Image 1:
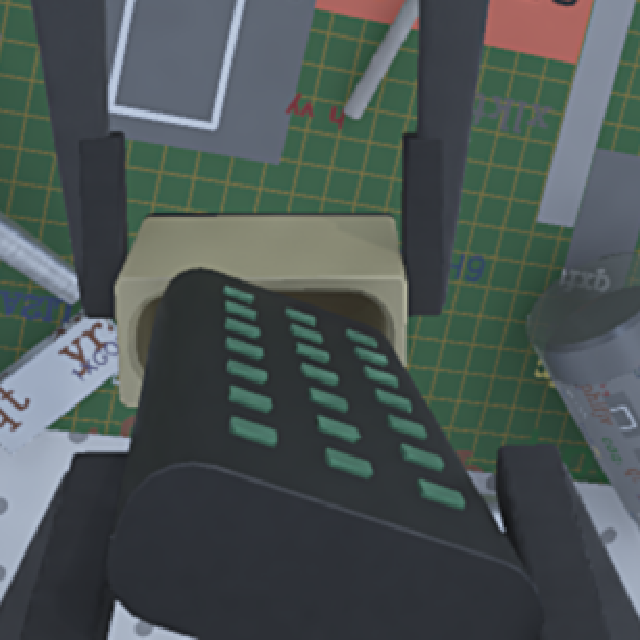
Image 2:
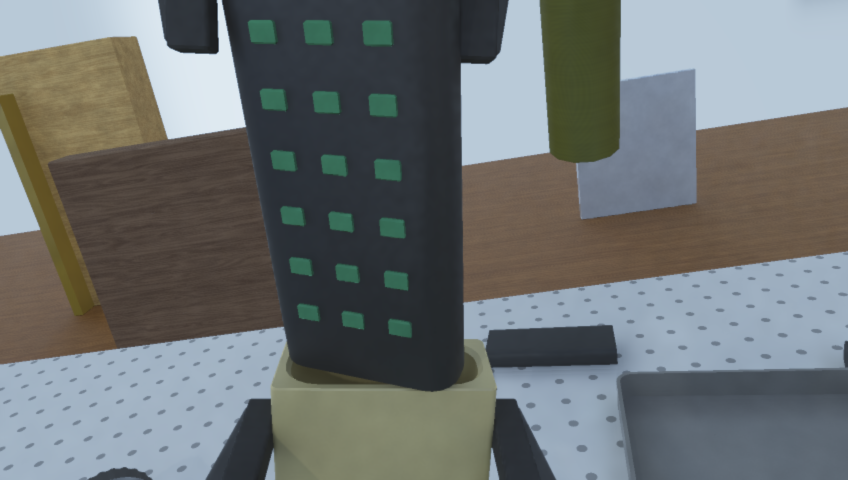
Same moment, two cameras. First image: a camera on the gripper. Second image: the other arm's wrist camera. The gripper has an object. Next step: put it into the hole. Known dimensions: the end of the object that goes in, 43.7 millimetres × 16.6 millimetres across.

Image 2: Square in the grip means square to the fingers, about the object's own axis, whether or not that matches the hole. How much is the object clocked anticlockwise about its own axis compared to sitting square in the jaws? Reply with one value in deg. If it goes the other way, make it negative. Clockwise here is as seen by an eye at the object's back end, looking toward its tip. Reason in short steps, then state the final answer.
Across its tip, its midline runs from (296, 341) to (461, 373)
Square in the fingers, that would run from (285, 362) to (464, 351)
So it's rolled about 21° clockwise
So: -21
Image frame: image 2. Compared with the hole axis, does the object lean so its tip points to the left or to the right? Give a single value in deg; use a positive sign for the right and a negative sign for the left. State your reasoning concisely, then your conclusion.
Tip at (375, 356)
50 mm back along its center line: (355, 164)
If it were straight, that would be at (377, 152)
The difference has a component of 21.1 px to the left
At about 4.77 px/mm, that's 21.1 / 4.77 = 4.4 mm
Its back end leans asin(4.4 / 50) = 5° that way, so its tip points to the right
So: 5
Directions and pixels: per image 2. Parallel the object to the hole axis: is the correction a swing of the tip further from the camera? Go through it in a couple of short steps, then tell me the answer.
If it were straight, the object would be seen about 60° from end-on
It's seen about 51° from end-on
Its back end leans 60 - 51 = 9° nearer to the camera, so its tip points further from the camera
So: No
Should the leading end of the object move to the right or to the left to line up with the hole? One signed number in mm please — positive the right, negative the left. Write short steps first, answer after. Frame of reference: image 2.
Tip at (375, 356), hole at (385, 361)
Gap along the axis ≈ 1.9 mm
Pushed straight in, it lands at (375, 363)
Its miss has a component of 10.3 px to the left
Scale that way ≈ 4.07 px/mm
Offset = 10.3 / 4.07 = 2.5 mm
So: 2.5
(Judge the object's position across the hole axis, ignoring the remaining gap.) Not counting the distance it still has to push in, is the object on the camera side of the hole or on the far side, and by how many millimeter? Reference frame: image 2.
On the camera side, 1.2 mm.
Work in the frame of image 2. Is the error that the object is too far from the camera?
No
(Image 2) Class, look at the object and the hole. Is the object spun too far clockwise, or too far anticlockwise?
clockwise
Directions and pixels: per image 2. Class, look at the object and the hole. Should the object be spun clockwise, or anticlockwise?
anticlockwise
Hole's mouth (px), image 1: (262, 342)
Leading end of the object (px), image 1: (276, 340)
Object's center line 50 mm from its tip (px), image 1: (294, 426)
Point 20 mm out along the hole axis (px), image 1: (257, 392)
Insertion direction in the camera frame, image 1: [-0.07, -0.25, 0.97]
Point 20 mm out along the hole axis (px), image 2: (386, 286)
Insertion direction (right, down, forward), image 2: [-0.04, 0.95, 0.31]
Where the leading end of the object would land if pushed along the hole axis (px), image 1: (276, 336)
